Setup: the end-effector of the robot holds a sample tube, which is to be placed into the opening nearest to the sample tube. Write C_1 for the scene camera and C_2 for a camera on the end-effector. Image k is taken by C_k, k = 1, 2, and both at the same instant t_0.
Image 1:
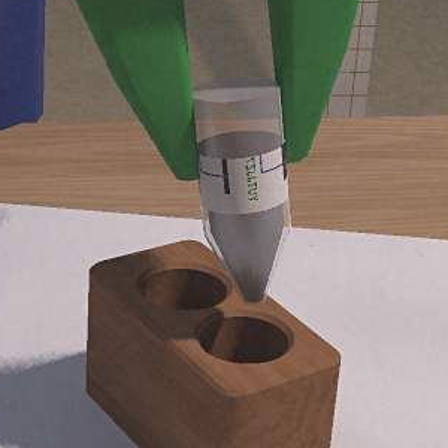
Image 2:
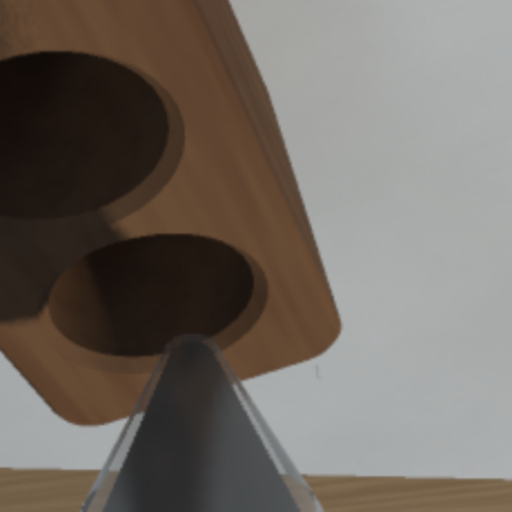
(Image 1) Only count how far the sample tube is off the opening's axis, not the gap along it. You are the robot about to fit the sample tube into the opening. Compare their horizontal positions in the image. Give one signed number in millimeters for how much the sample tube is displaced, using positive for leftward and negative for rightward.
-2.1 mm

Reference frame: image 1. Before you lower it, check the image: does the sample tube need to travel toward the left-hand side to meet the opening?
Yes

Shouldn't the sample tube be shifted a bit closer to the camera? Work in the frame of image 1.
Yes

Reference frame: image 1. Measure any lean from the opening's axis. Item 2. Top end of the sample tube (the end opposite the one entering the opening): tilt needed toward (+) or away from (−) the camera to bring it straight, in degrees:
6°

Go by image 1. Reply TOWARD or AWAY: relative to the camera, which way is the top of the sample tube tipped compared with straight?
AWAY

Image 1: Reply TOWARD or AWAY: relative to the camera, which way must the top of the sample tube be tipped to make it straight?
TOWARD

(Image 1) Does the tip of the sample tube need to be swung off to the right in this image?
No.

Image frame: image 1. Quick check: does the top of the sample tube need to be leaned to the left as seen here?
No.

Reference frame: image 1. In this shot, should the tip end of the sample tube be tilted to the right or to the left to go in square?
It should be tilted to the left.
